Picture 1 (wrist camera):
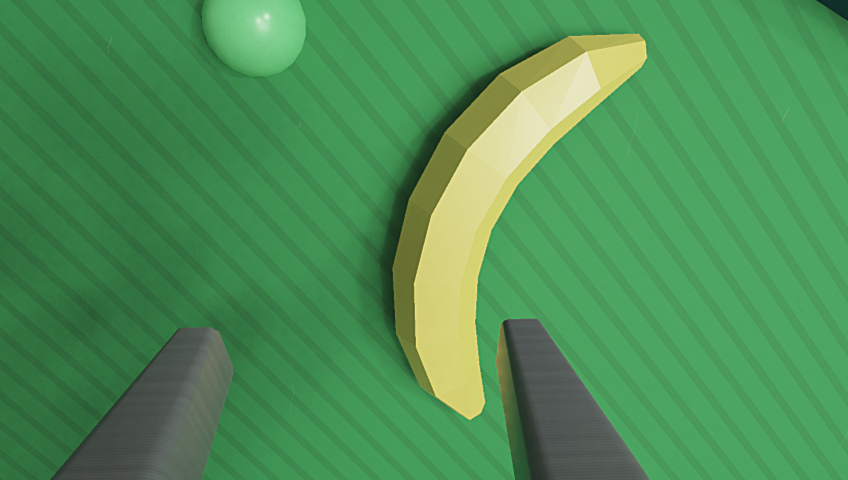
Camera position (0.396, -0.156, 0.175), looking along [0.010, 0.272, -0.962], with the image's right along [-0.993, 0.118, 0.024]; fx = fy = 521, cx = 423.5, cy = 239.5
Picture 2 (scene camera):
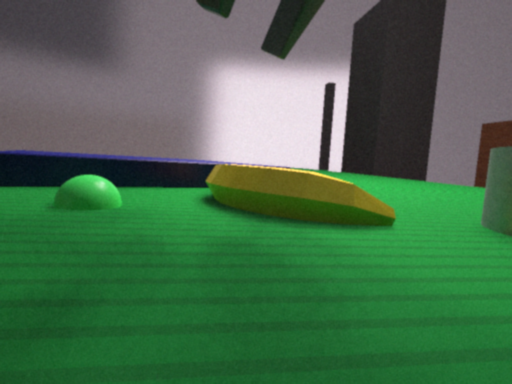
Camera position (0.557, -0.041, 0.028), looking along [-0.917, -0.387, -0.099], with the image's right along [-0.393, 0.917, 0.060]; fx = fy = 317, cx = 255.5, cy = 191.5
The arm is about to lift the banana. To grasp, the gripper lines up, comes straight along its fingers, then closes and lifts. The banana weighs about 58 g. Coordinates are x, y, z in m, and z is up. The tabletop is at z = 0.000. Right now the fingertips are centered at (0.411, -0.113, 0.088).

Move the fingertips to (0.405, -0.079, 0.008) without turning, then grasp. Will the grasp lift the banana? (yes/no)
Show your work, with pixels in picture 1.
Open fingertips: (341, 326) and (484, 322)
Their height above the table: 0.008 m
Way in: clear.
The fingers overlap it by 0.017 m from their tips.
Width at the pads: 0.027 m
Once gripped, the pads press on it about 5° from head-on.
Weight: about 58 g
Center of mass: (475, 223)
The pads can hold that.
Answer: yes

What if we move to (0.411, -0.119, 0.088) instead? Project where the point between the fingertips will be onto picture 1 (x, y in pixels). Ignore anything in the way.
(358, 318)

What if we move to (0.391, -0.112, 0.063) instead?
(458, 288)

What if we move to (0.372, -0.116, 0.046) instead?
(523, 240)

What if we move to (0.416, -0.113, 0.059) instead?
(352, 291)
